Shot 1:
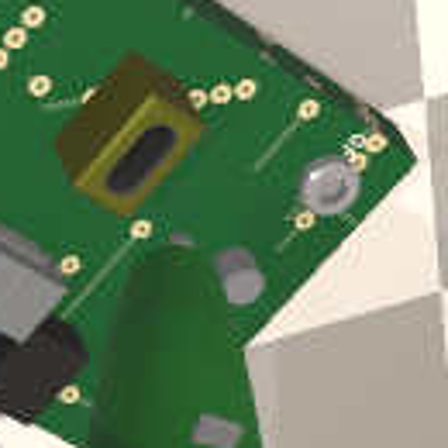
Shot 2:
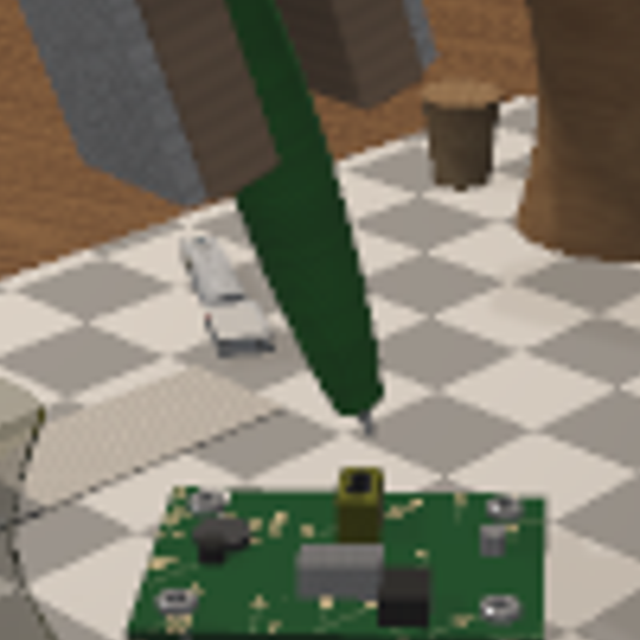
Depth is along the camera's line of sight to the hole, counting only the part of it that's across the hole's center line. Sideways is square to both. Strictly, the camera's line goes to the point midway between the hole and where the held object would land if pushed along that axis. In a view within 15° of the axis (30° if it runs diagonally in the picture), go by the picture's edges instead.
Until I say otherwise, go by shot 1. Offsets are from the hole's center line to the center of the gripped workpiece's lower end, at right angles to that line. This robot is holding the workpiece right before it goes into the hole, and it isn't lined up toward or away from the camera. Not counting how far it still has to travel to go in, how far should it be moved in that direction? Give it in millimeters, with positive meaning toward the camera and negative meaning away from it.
+2.1 mm
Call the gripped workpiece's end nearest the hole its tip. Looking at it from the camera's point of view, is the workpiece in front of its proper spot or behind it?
behind
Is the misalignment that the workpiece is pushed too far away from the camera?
Yes
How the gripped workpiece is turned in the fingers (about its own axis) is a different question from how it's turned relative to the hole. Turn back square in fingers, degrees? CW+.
-22°
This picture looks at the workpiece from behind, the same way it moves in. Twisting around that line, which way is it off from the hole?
Counterclockwise.
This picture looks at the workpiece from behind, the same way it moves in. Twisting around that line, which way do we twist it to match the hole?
Clockwise.
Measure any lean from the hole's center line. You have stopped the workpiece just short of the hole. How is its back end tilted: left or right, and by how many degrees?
Left, 14°
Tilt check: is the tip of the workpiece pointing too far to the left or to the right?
right
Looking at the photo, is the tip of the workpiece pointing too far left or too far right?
It's pointing too far right.
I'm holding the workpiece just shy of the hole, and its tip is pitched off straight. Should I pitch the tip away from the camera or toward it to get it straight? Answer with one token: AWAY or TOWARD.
TOWARD
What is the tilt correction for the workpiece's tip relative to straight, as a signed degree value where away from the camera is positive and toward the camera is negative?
-9°
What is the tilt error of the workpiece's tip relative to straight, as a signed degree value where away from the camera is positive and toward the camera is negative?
+9°
